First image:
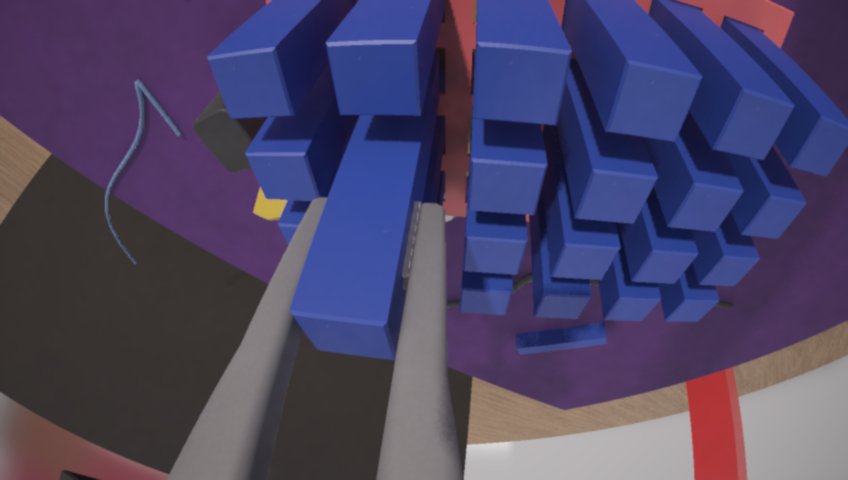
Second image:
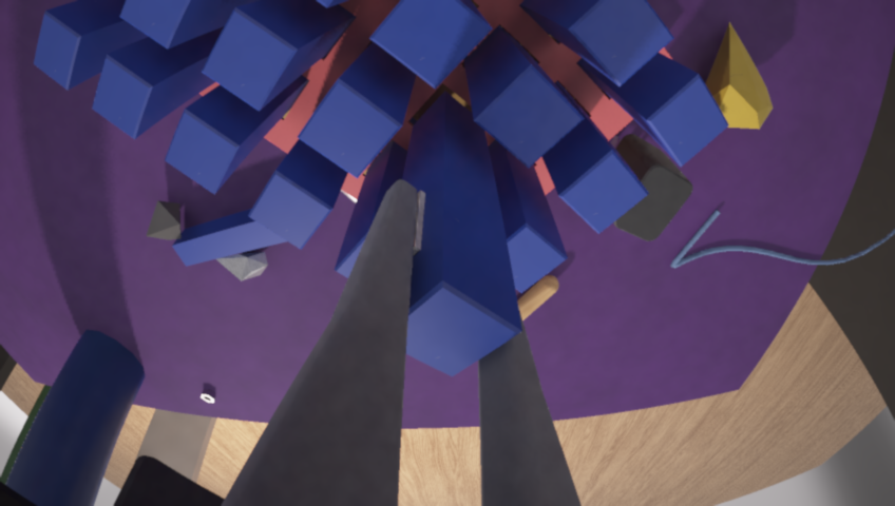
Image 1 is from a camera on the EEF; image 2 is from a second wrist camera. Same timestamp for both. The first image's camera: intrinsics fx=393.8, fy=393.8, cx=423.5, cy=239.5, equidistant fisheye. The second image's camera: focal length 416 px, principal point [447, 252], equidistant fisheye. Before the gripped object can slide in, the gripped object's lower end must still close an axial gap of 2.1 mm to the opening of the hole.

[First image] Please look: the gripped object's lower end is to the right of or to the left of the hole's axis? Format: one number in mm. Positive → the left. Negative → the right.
0.8
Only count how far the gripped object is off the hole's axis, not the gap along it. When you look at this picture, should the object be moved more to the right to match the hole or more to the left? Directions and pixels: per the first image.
right
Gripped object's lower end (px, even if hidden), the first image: [414, 75]
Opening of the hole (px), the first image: [417, 71]
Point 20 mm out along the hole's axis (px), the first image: [408, 105]
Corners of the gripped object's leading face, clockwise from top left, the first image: [389, 54], [437, 54], [438, 95], [393, 94]
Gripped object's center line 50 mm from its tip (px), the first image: [383, 185]
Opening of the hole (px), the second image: [445, 119]
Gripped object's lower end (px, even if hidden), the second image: [447, 123]
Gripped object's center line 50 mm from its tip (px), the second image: [447, 206]
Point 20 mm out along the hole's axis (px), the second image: [445, 144]
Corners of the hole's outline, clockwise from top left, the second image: [442, 83], [483, 117], [448, 153], [407, 122]
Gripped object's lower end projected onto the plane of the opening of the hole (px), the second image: [447, 120]
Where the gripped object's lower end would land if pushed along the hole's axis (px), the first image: [415, 72]
